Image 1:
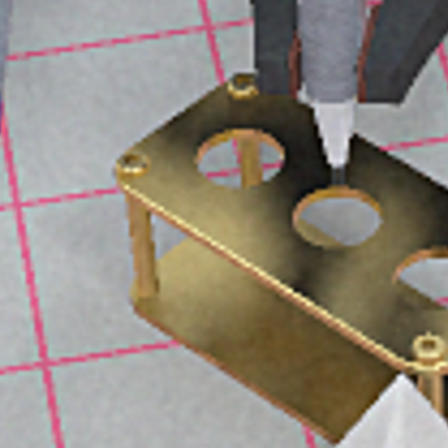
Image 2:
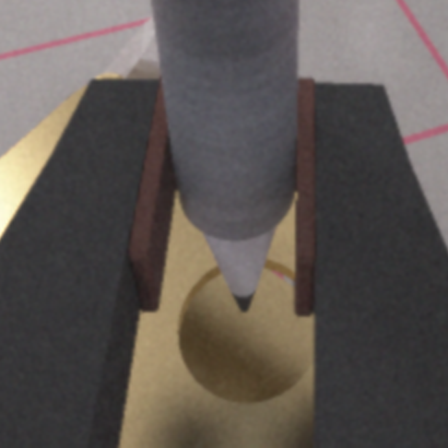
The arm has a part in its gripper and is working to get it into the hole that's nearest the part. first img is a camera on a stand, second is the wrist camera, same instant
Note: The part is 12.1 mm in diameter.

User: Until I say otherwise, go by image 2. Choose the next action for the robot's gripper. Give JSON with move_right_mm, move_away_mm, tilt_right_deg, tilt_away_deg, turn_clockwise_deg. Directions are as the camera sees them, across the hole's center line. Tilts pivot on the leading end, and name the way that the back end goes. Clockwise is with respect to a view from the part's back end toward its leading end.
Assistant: {"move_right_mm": 0.5, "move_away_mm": 1.4, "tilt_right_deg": 0, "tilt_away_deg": 0, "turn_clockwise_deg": 0}
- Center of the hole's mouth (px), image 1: (337, 217)
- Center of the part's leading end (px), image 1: (338, 184)
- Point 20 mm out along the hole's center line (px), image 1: (333, 142)
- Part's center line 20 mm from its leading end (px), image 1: (334, 108)
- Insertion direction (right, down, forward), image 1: [0.05, 0.60, 0.80]
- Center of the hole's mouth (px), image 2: (249, 325)
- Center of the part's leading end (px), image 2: (244, 307)
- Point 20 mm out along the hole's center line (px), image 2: (244, 243)
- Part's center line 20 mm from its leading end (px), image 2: (239, 218)
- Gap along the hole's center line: 7.7 mm
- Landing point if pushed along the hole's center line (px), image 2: (246, 336)
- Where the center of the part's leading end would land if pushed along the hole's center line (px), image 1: (339, 212)

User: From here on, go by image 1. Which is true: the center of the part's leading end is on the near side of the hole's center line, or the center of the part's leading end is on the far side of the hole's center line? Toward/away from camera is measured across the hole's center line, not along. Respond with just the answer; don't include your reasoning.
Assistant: Far side

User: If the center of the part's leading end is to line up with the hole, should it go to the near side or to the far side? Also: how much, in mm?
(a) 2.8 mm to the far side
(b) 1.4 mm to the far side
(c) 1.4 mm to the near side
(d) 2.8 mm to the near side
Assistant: c
